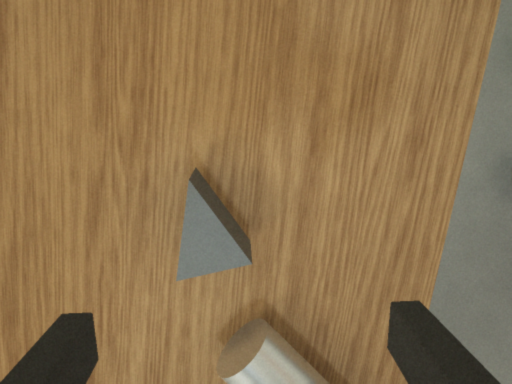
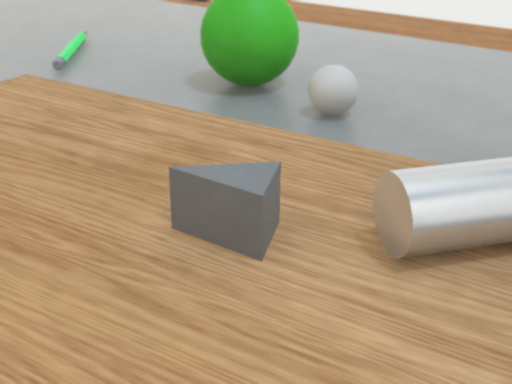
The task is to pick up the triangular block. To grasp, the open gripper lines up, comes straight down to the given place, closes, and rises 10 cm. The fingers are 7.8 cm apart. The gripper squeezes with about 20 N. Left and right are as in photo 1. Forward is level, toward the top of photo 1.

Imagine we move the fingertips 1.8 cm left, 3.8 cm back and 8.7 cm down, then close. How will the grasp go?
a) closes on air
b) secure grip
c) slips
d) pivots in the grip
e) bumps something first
a

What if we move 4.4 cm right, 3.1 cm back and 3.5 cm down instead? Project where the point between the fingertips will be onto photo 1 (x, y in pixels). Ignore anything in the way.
(361, 345)
